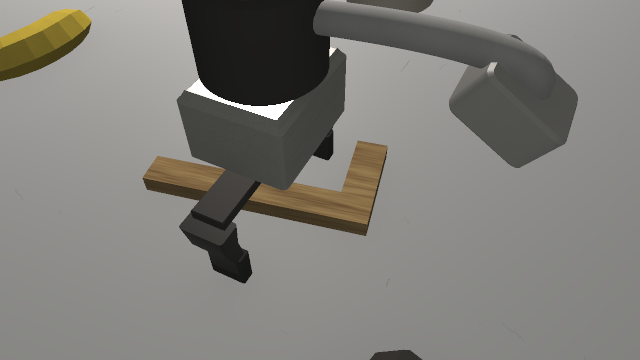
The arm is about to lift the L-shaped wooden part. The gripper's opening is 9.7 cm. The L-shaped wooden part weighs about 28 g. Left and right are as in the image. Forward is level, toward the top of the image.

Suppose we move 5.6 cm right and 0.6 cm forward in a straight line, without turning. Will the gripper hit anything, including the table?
Yes.
